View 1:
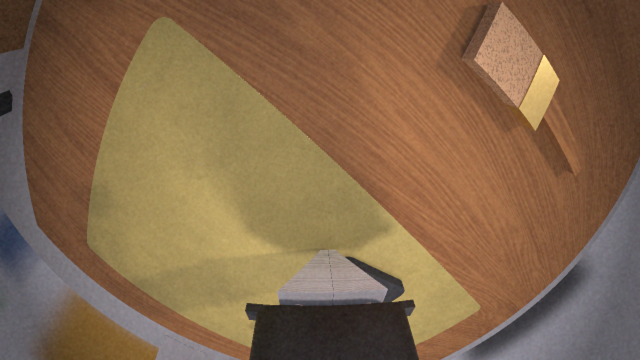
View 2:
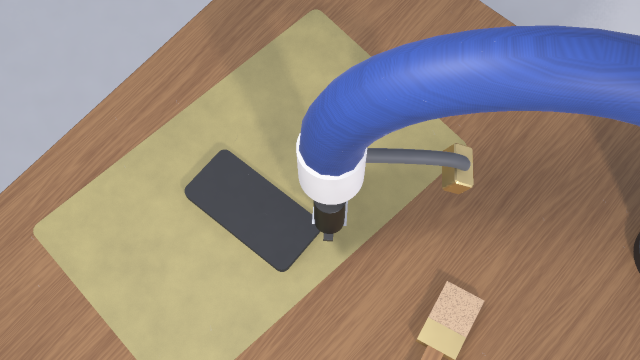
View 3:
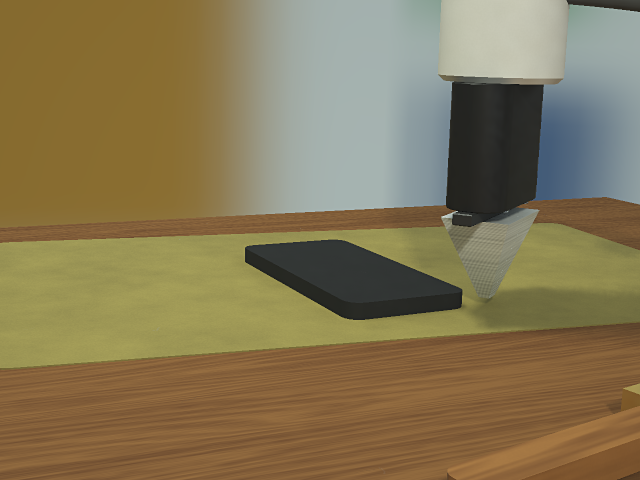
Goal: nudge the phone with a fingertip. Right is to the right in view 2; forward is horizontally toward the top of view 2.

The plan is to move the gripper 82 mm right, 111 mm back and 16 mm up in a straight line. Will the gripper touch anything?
No.
